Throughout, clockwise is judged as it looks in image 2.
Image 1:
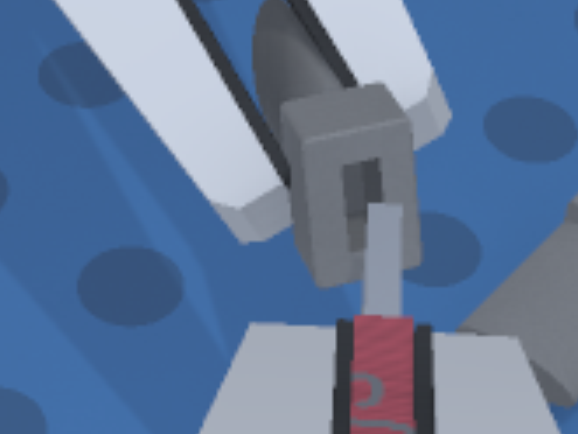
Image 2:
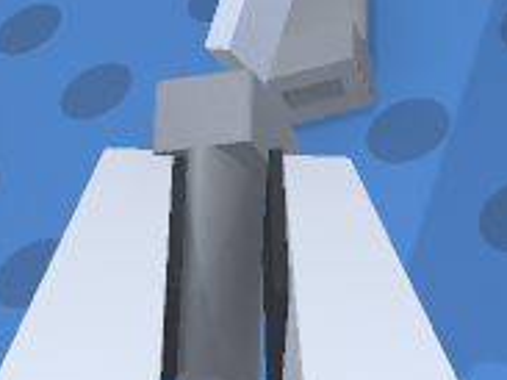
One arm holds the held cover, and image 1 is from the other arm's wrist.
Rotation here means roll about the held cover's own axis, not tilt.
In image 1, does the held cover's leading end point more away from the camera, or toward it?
toward

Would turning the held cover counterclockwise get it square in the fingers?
no
